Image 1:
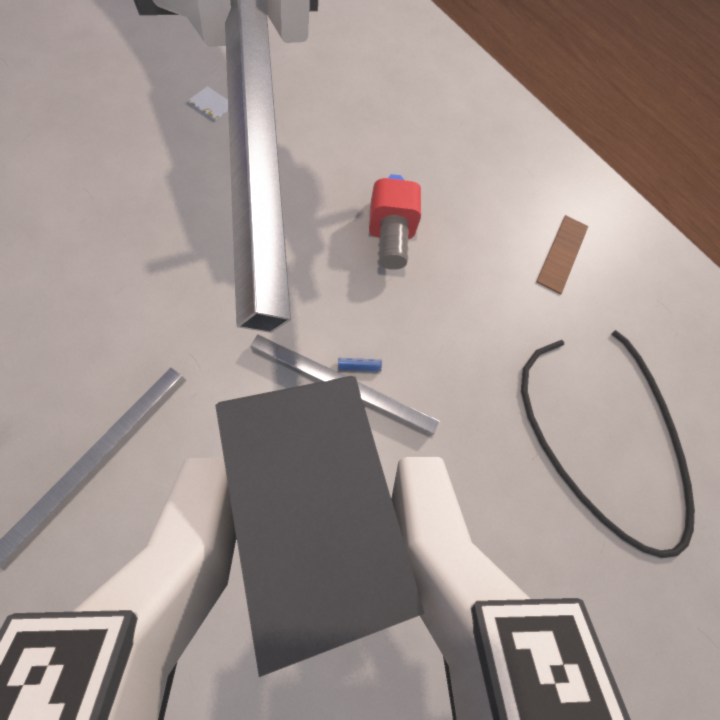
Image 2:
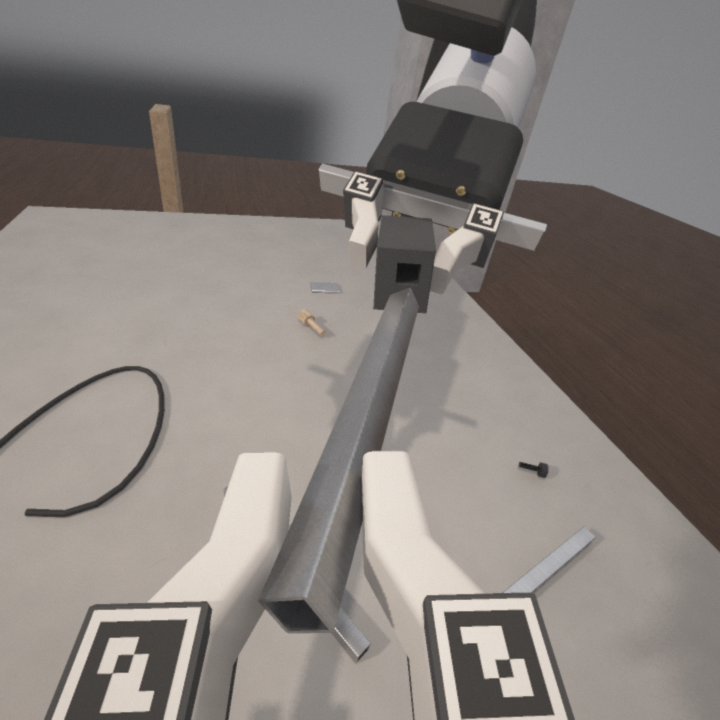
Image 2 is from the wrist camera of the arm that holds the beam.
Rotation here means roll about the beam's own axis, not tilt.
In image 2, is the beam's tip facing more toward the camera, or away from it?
Away
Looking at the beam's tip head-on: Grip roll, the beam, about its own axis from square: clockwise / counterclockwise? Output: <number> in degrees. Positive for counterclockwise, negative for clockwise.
-28.2
